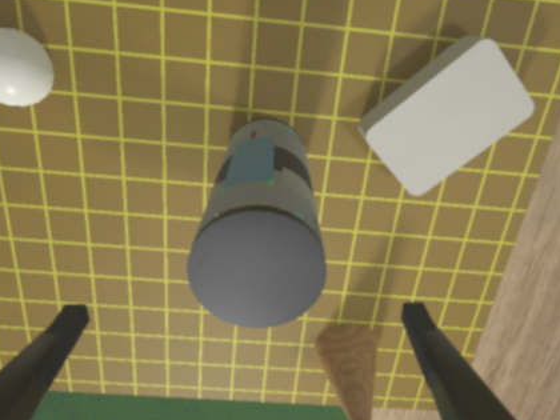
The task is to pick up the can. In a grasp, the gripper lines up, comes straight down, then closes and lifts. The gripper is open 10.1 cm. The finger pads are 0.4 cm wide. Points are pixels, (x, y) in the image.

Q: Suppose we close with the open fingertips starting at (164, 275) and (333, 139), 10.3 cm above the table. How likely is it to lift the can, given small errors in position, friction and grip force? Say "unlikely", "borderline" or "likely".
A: borderline
